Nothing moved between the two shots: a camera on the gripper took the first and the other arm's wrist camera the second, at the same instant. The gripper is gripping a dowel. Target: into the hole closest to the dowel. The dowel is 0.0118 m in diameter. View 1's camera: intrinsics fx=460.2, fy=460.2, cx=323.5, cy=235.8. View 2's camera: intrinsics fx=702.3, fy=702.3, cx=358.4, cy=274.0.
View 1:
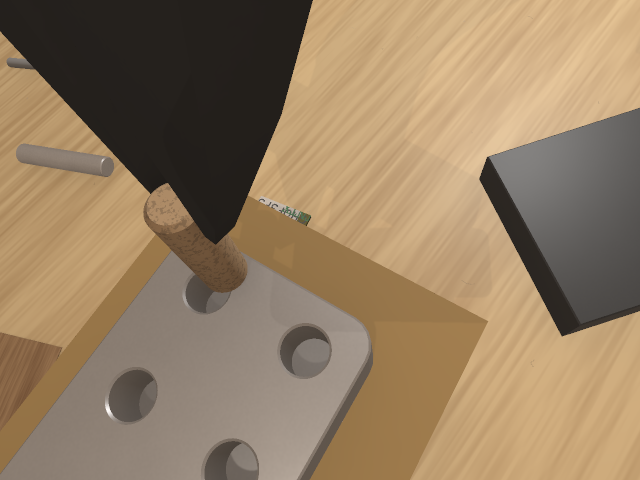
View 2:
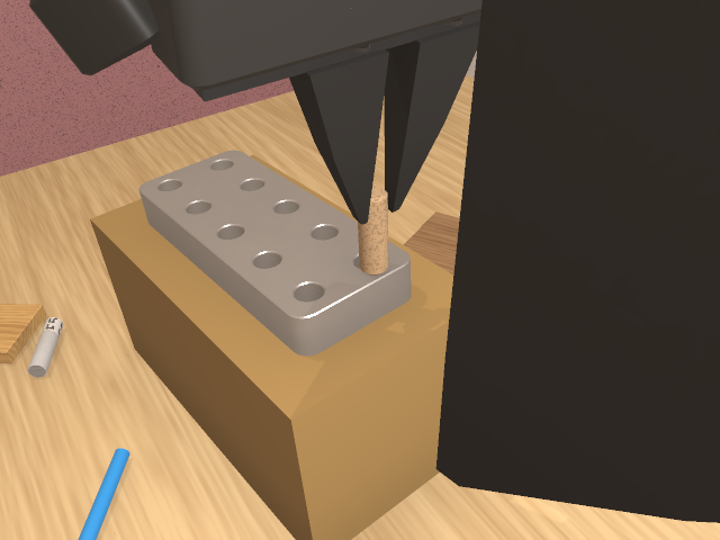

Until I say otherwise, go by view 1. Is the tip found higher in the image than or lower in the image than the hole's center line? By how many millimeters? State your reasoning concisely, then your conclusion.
Tip at [226, 272], hole at [207, 289]
Gap along the axis ≈ 0.3 mm
Pushed straight in, it lands at [227, 273]
Its miss has a component of 15.7 px toward the top of the picture
Scale that way ≈ 3.67 px/mm
Offset = 15.7 / 3.67 = 4.3 mm
=> 4.3 mm higher

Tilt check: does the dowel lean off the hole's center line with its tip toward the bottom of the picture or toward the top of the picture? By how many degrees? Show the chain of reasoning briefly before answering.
Tip at [226, 272]
30 mm back along its center line: [182, 218]
If it were straight, that would be at [180, 223]
The difference has a component of 4.9 px toward the top of the picture
At about 4.48 px/mm, that's 4.9 / 4.48 = 1.1 mm
Its back end leans asin(1.1 / 30) = 2° that way, so its tip points toward the bottom of the picture
=> 2° down
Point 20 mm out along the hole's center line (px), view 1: [175, 262]
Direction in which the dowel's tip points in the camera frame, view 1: [0.11, 0.44, 0.89]
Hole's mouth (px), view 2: [368, 260]
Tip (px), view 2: [374, 268]
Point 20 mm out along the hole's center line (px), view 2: [365, 219]
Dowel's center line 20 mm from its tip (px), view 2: [373, 227]
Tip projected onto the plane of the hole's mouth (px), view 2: [374, 268]

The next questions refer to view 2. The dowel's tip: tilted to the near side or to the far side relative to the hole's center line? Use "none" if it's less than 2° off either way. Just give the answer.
none

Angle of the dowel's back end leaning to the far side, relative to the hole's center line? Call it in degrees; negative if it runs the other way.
-1
